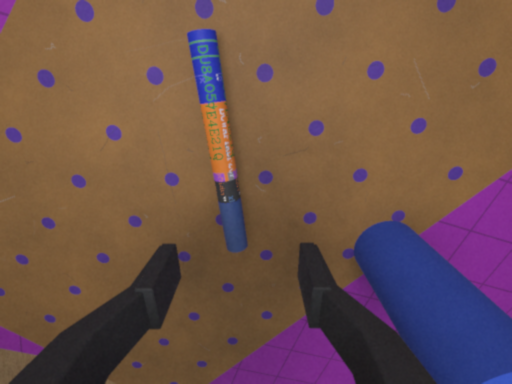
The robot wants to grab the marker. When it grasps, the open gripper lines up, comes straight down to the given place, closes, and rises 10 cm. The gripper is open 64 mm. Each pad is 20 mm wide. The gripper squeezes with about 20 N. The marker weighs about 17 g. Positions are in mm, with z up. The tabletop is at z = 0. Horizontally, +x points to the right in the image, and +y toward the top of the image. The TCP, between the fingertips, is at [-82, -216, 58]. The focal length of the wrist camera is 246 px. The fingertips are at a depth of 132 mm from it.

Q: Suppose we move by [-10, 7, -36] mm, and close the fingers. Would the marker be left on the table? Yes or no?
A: Yes

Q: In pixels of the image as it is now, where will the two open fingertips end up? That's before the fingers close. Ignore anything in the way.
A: [178, 216] and [275, 216]

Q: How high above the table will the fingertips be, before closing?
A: 22 mm

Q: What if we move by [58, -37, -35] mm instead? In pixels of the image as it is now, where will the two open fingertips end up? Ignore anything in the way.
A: [279, 271] and [367, 271]

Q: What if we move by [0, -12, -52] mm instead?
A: [201, 229] and [286, 228]

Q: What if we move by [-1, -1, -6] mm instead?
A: [181, 254] and [295, 254]

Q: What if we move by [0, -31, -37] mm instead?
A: [199, 262] and [287, 262]

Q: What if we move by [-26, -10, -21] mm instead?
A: [149, 253] and [251, 252]

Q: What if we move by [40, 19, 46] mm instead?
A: [253, 303] and [444, 302]

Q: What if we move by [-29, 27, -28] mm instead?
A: [139, 193] and [246, 192]
